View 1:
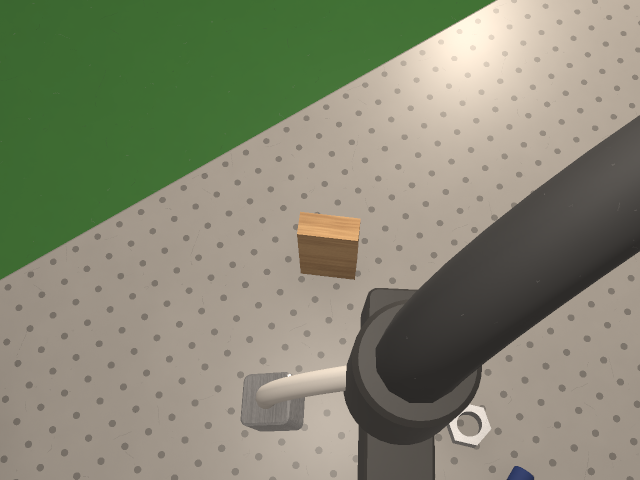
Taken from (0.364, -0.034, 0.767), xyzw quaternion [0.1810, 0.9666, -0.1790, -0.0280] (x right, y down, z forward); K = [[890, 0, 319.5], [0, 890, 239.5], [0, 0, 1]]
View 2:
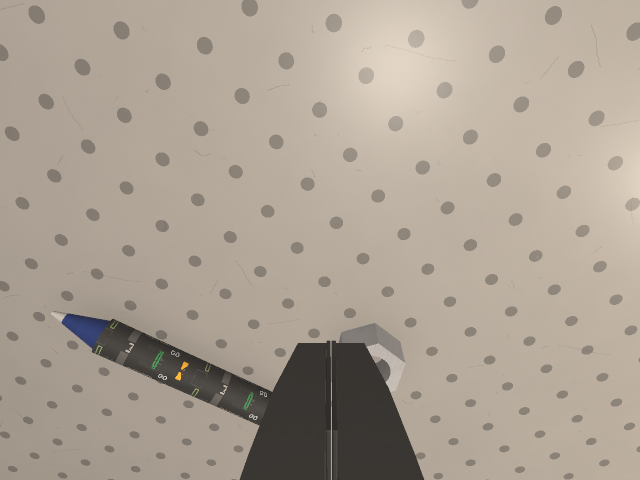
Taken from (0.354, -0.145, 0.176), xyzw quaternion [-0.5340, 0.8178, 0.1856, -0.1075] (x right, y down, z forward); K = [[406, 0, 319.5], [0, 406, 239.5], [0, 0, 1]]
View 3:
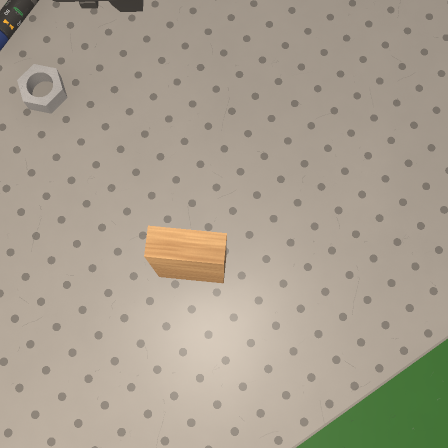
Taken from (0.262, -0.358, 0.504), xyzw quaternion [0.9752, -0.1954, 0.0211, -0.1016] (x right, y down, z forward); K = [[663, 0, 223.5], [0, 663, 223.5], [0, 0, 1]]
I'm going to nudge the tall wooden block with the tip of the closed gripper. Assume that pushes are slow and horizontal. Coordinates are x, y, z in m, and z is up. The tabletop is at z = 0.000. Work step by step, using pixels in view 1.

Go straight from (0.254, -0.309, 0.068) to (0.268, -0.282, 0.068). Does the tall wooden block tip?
Center of mass: (328, 247)
Path: (333, 207) to (328, 240)
The push is 0.068 m up, and the edge of the base is 0.010 m past the center of mass.
Tipping takes table friction over about 0.1, and most tables have more.
Answer: Yes.
